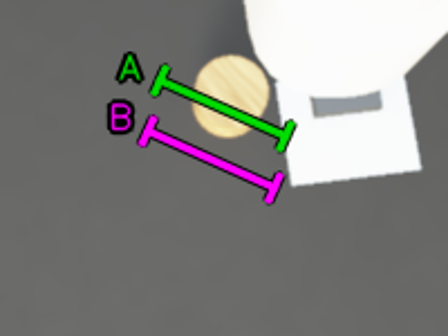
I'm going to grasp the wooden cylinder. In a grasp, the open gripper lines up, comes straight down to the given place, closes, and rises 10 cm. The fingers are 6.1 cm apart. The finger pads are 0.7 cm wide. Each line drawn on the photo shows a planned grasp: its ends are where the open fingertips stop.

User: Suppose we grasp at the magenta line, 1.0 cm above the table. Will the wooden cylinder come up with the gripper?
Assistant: No
